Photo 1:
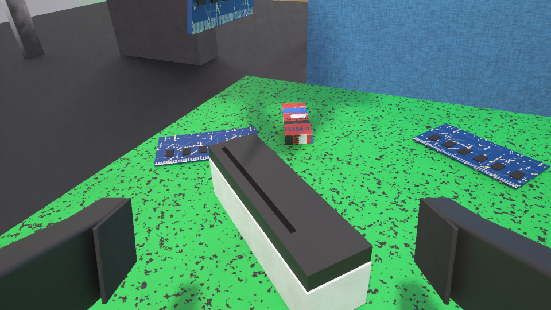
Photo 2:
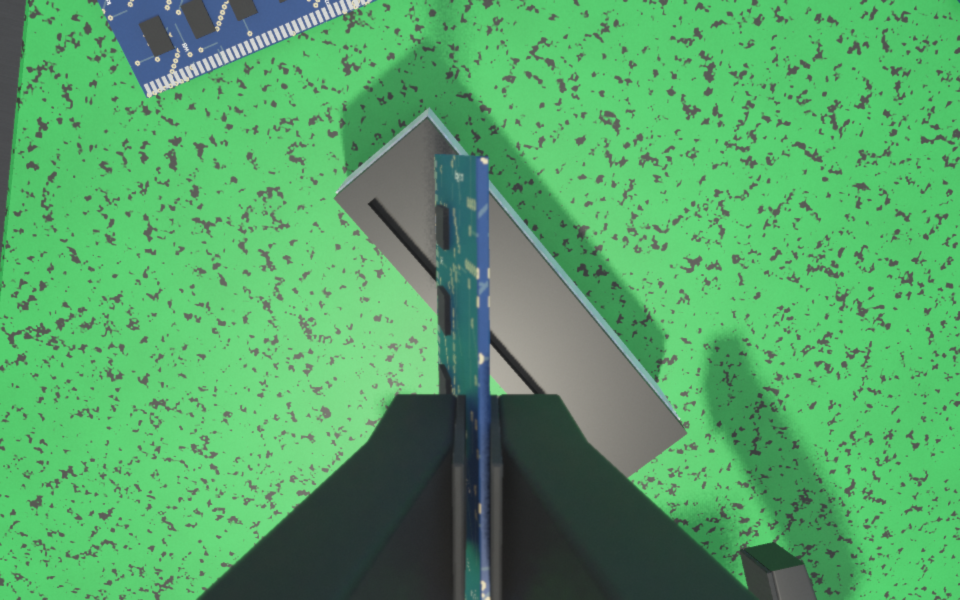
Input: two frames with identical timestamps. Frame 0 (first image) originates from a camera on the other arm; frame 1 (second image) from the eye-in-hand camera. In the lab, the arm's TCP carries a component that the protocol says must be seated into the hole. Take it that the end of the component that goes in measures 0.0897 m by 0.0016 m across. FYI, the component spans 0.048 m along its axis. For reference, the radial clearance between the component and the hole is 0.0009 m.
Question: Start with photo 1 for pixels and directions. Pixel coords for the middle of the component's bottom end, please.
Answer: [227, 22]
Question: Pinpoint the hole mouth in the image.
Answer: [252, 182]
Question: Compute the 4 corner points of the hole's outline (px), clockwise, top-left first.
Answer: [221, 148], [225, 146], [296, 230], [290, 232]
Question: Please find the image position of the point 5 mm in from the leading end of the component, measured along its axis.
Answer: [228, 10]
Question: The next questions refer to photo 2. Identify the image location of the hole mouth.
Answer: [476, 319]
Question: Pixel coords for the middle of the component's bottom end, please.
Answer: [442, 393]
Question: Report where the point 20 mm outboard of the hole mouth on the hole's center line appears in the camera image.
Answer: [479, 342]
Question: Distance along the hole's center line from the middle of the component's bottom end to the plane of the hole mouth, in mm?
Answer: 84 mm
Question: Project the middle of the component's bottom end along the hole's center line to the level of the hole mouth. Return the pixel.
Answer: [442, 279]
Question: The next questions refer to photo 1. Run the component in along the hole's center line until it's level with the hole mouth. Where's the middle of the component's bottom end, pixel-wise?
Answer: [241, 169]
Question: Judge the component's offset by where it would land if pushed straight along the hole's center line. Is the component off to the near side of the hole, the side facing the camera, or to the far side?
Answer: far
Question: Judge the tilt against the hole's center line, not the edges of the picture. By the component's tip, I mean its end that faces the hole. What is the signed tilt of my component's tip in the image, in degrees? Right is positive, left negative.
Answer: -8°
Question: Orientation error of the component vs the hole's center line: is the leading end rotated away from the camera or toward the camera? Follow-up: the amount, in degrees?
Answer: Toward, 4 degrees
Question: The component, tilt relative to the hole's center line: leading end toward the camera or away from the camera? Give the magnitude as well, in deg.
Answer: Toward, 4 degrees
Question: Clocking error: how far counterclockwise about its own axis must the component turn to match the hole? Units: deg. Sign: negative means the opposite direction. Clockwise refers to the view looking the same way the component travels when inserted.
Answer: 40
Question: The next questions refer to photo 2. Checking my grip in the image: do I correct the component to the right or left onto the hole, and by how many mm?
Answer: Right, 9 mm
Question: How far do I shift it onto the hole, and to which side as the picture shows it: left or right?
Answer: 9 mm to the right
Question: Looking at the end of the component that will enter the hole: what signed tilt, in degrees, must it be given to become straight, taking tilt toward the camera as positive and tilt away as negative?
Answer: 6°
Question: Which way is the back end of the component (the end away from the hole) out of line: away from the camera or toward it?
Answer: Toward it
